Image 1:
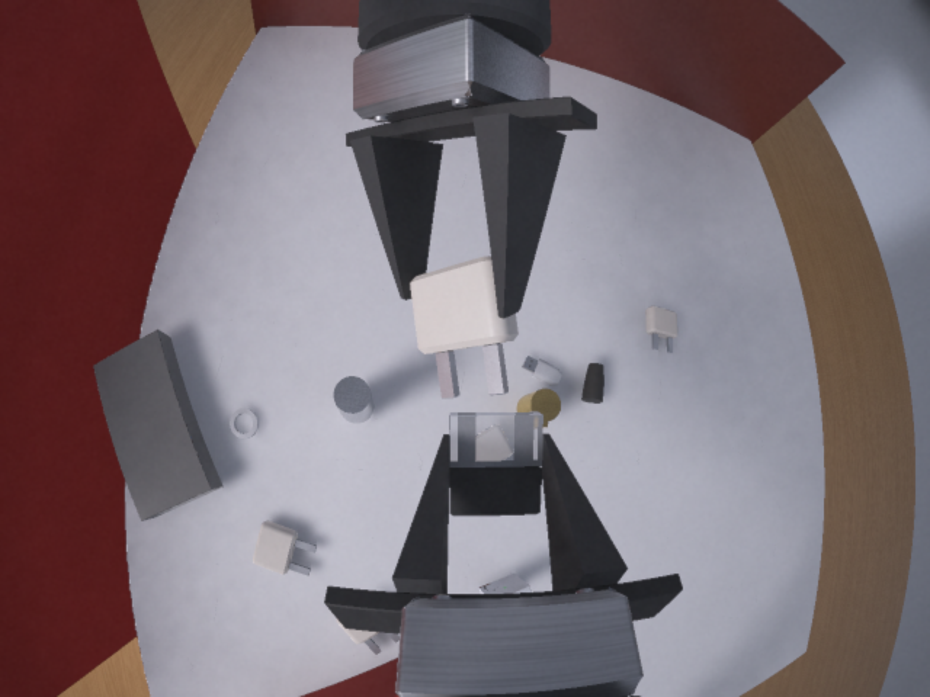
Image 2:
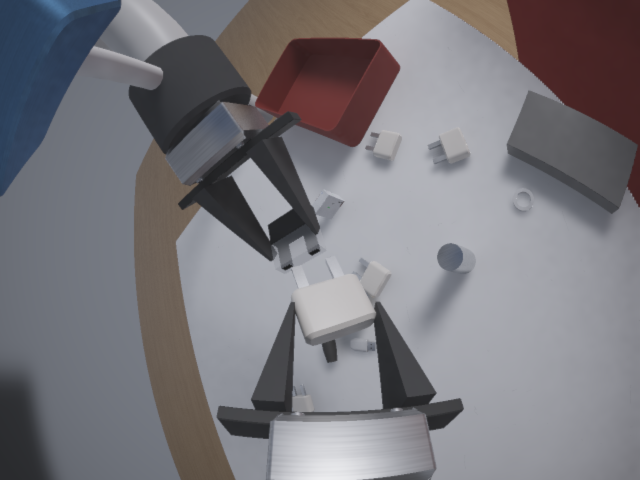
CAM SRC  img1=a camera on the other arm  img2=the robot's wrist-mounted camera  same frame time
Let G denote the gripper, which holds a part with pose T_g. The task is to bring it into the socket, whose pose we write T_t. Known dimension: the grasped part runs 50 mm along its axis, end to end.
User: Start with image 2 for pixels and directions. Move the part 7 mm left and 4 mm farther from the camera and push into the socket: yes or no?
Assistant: No. Swing the part's tail end 6.3 degrees left and 4.7 degrees farther from the camera, pivoting on its tip. Roll it 34.4 degrees counterclockwise, as seen from its tail end. Then make that move, and slide it straight in.
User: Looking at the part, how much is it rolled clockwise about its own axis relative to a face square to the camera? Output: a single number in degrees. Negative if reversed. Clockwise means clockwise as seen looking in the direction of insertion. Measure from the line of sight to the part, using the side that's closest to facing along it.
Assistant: 12.9
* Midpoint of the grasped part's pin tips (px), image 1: (474, 396)
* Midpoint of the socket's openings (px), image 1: (495, 413)
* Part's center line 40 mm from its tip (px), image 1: (459, 292)
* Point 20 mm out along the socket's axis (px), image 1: (495, 361)
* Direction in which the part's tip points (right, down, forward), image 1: [0.14, 0.99, -0.03]
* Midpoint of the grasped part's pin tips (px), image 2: (313, 262)
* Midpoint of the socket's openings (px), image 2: (300, 260)
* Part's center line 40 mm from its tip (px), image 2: (336, 317)
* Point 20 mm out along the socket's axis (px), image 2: (307, 286)
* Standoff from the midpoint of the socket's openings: 7 mm
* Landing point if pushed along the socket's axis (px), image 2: (310, 254)
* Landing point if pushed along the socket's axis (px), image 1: (474, 414)
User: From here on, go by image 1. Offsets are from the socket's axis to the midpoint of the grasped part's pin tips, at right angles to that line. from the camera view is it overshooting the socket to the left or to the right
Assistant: to the left
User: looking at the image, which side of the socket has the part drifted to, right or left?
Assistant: left
